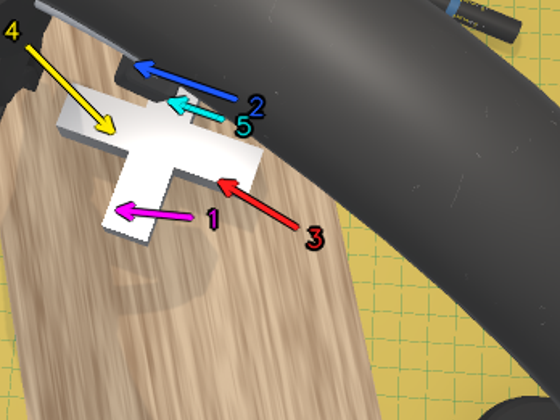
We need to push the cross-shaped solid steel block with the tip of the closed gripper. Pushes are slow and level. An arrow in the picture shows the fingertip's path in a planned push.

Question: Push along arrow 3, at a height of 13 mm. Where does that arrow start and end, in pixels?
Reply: From (296, 227) to (221, 182)

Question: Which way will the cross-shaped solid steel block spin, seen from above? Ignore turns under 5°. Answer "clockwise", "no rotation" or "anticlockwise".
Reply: no rotation
